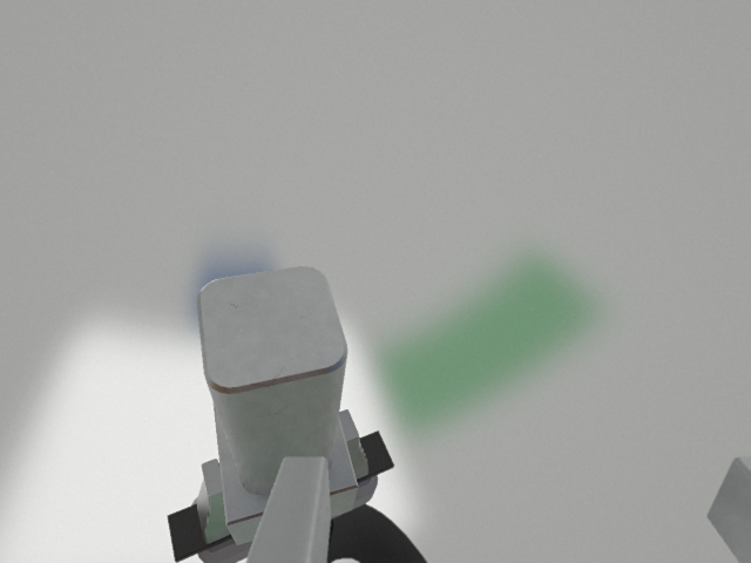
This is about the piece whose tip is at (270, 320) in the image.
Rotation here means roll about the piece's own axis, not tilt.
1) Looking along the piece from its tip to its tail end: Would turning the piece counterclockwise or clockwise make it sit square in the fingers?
Counterclockwise
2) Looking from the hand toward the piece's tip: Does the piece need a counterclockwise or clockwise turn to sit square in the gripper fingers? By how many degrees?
Clockwise, 7°
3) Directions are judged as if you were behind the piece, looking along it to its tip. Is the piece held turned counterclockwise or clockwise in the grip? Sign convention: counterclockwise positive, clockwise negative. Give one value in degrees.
7
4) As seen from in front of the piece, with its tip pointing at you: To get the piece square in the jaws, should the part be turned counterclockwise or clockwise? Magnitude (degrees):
Counterclockwise, 7°
